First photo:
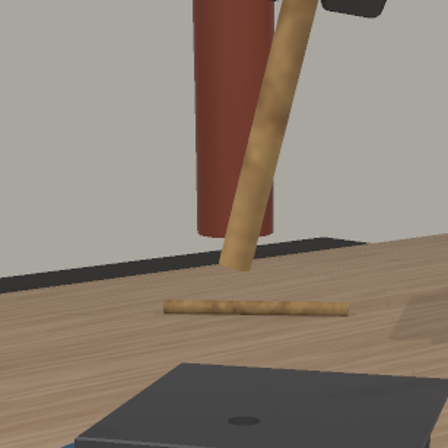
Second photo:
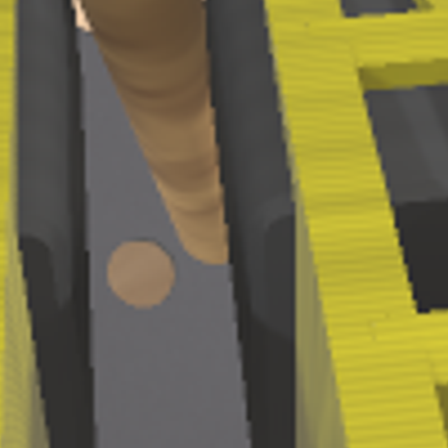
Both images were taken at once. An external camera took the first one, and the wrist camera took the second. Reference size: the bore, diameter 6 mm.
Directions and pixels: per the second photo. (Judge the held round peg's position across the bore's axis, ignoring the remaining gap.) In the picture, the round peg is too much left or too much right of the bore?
Too much right
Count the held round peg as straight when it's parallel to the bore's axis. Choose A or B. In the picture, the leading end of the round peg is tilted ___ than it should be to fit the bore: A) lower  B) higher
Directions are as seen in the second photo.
A
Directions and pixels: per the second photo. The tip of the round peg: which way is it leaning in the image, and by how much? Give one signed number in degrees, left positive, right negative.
-14°
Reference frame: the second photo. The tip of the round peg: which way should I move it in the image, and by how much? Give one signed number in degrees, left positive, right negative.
14°
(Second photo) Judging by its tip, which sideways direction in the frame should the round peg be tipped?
Left
